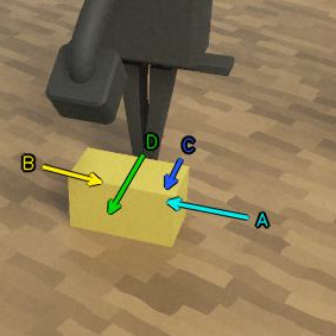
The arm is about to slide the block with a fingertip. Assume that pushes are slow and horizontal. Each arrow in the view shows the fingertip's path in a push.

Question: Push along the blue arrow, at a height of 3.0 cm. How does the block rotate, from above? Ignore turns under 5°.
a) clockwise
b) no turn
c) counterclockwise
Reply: a
